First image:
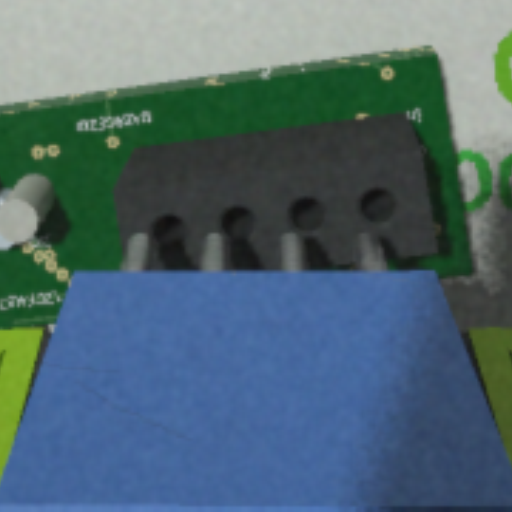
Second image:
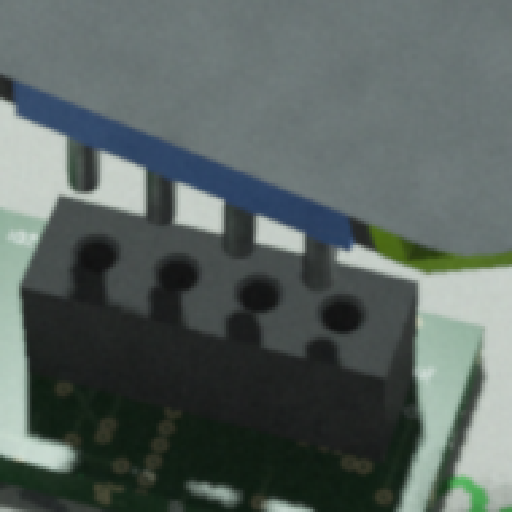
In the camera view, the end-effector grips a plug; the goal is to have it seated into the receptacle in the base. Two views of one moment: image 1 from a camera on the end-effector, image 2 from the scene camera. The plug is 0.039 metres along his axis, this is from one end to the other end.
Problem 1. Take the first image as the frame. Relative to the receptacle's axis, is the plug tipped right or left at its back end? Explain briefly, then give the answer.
Leading end at [253, 247]
30 mm back along its center line: [256, 463]
If it were straight, that would be at [232, 445]
The difference has a component of 25.8 px right
At about 13.93 px/mm, that's 25.8 / 13.93 = 1.9 mm
Its back end leans asin(1.9 / 30) = 4° that way, so its leading end points left
Answer: Right

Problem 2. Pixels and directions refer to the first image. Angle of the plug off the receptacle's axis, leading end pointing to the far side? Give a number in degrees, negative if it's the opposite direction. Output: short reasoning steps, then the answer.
If it were straight, the plug would be seen about 26° from end-on
It's seen about 28° from end-on
Its back end leans 28 - 26 = 2° to the far side, so its leading end points to the near side
Answer: -2

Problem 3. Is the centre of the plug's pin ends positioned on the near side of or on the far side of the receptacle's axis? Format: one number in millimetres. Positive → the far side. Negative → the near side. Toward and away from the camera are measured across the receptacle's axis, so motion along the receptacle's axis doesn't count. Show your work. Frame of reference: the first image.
The first image: leading end at [253, 247], receptacle at [272, 221]
The second image: leading end at [199, 228], receptacle at [218, 283]
Let g be the gap along the axis, d the offset away from the first image's camera, and s the offset to the right in the first image
s ≈ -1.9 mm
In the first image it looks 2.7 mm out along the axis: 0.41 g + 0.91 d + 0.02 s = 2.7
In the second image it looks 5.1 mm out along the axis: 0.61 g - 0.67 d - 0.43 s = 5.1
Solving: g = 6.9 mm, d = -0.1 mm
Answer: -0.1

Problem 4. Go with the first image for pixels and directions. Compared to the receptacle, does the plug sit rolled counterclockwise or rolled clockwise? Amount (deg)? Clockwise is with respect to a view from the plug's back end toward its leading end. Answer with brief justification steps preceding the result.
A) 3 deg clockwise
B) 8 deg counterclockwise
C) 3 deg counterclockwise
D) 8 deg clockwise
Across its leading end, its midline runs from [127, 247] to [379, 246]
Matched to the receptacle, that would run from [129, 265] to [378, 228]
So it's rolled about 8° clockwise
Answer: D
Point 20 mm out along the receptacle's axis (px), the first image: [266, 319]
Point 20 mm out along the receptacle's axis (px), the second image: [214, 146]
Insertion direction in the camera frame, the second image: [0.06, 0.68, 0.73]
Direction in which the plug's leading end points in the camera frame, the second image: [0.03, 0.64, 0.77]
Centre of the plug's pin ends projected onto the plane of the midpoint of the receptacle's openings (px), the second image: [201, 274]
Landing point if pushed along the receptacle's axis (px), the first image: [256, 218]

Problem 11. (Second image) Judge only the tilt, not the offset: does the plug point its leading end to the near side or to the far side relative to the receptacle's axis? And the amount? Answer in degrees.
4 deg to the far side

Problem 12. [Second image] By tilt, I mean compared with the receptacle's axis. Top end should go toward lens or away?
away
